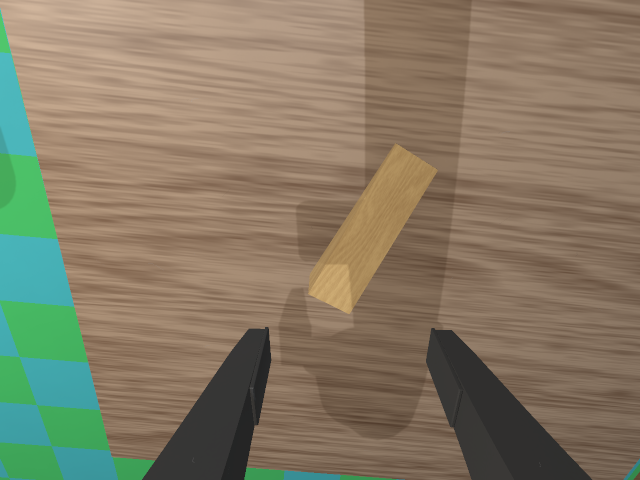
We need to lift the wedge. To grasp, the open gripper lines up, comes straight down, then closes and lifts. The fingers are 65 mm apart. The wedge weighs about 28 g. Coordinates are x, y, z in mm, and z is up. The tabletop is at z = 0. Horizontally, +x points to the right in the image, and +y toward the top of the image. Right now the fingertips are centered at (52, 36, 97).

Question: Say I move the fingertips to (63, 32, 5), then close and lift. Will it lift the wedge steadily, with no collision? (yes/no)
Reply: yes
